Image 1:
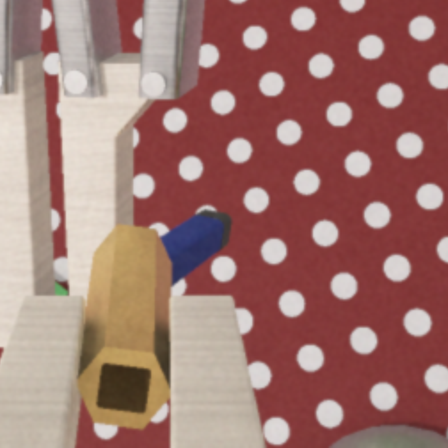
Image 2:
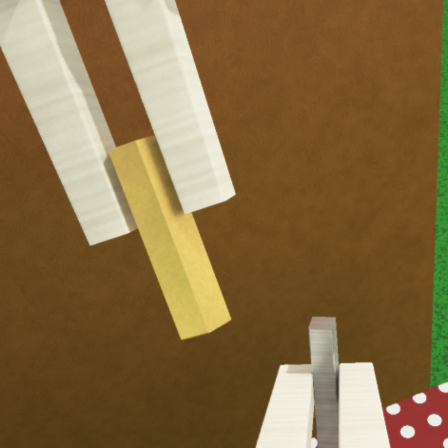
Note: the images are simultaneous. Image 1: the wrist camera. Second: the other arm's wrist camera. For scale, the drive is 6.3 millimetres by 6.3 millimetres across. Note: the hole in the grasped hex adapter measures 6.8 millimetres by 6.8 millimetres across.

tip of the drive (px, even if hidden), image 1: (26, 357)
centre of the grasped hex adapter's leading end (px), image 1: (132, 257)
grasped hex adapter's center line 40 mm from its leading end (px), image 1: (124, 377)
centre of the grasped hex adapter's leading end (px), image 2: (205, 327)
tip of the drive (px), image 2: (322, 323)
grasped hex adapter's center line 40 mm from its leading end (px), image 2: (139, 155)
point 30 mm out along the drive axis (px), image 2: (314, 216)
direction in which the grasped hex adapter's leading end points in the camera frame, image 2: [0.32, 0.94, 0.14]
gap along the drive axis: 14 mm
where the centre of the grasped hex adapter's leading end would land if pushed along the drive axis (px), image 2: (213, 380)
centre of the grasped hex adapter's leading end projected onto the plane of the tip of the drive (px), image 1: (155, 242)

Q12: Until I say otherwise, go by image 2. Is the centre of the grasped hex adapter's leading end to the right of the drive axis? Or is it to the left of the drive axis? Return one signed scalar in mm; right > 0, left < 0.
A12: -28

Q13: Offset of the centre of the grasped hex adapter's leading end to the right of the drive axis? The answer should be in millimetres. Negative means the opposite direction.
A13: -28

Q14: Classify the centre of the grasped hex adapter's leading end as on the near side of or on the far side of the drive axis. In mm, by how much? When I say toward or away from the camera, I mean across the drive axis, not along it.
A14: near side, 19 mm

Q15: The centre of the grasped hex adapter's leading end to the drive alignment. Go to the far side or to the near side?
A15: far side

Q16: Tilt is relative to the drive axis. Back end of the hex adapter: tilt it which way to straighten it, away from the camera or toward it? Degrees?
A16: Toward the camera, 15°

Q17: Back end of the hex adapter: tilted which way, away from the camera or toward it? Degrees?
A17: Away from the camera, 15°

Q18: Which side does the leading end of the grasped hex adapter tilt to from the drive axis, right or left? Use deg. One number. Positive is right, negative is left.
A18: +13
